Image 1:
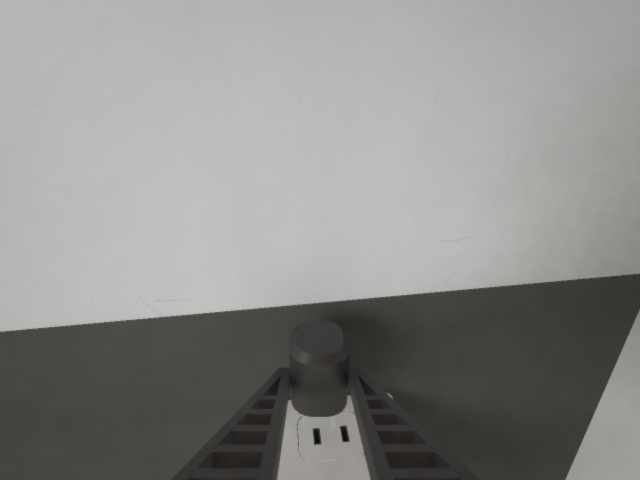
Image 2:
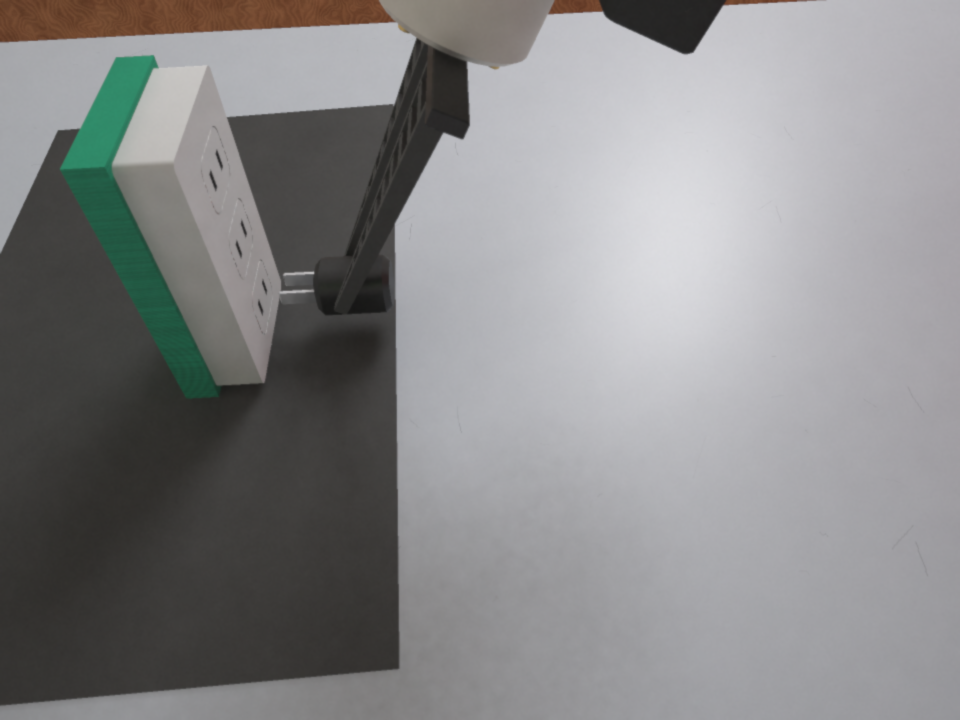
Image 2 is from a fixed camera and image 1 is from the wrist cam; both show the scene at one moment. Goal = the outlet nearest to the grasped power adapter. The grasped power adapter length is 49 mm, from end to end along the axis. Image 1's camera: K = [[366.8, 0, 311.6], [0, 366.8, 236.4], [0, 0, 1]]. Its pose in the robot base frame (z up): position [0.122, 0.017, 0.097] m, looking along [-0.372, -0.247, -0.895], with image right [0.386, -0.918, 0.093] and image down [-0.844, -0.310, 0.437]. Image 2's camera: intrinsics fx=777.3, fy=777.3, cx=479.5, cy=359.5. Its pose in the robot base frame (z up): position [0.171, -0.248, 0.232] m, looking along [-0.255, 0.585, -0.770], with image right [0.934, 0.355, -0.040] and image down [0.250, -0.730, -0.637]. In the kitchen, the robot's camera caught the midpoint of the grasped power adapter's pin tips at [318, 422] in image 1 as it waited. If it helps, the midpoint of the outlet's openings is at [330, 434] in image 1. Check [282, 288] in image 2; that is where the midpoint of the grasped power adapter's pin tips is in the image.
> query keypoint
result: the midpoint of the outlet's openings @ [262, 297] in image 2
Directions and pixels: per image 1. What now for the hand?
Turn the grasped power adapter 5 degrees counterclockwise, as seen from its rear end. Shift the grasped power adapter 5.6 mm right. Then guide it straight in.
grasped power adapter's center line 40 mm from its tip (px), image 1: [319, 354]
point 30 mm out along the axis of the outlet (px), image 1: [332, 387]
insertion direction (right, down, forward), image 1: [0.00, 0.90, 0.44]
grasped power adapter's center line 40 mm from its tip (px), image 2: [371, 284]
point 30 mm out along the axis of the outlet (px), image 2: [330, 293]
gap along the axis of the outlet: 7.9 mm
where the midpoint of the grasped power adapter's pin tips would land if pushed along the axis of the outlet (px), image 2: [264, 289]
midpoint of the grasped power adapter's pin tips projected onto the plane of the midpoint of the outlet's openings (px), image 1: [318, 434]
